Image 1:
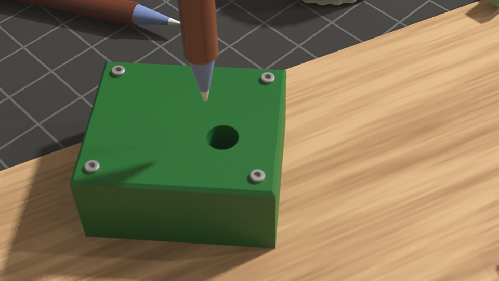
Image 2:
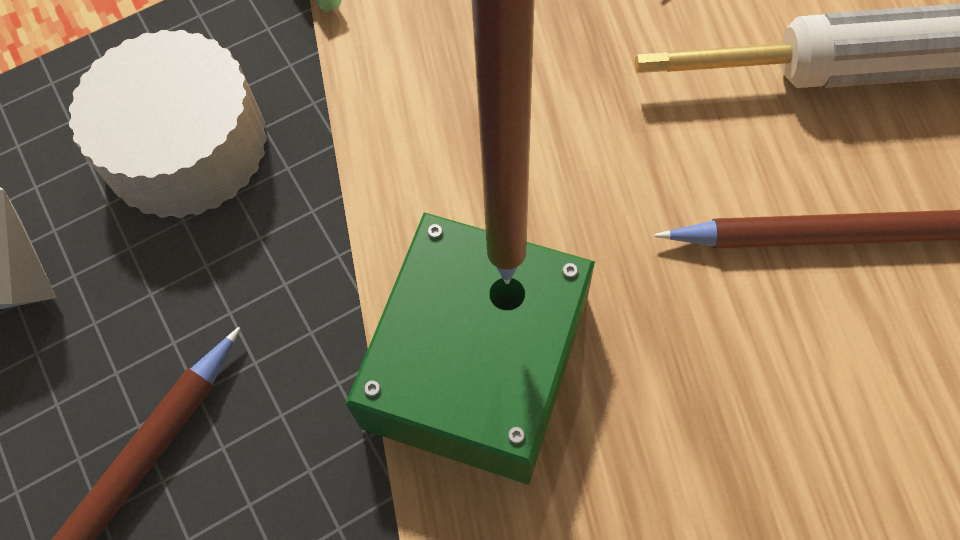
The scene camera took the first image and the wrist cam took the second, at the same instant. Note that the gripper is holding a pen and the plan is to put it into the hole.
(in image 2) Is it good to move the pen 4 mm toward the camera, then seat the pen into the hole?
Not yet. That move goes the wrong way. Shift the pen 4 mm away from the camera. Then guide it straight in.

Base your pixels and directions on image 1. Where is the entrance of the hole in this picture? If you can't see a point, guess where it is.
[222, 137]

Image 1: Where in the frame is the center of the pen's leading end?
[205, 100]

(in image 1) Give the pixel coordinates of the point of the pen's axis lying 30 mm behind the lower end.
[197, 16]

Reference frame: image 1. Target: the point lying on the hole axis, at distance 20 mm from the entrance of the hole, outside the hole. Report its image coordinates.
[219, 89]

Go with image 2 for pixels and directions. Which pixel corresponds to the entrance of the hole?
[507, 293]

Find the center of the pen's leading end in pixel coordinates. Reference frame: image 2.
[507, 282]

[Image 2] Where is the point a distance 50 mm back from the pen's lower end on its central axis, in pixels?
[505, 181]

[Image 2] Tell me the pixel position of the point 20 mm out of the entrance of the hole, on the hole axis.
[506, 262]

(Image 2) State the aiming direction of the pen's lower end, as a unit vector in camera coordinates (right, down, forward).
[0.03, 0.41, 0.91]

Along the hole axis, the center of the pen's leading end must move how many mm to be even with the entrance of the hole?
17 mm

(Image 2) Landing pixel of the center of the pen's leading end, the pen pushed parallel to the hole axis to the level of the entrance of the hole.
[507, 307]

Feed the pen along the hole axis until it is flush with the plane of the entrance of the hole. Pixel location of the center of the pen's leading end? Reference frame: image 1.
[209, 140]

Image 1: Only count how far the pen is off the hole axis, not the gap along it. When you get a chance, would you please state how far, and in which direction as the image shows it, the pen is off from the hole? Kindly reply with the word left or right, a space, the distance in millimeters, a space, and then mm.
left 4 mm

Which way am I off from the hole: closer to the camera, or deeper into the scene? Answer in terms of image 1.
Closer to the camera.
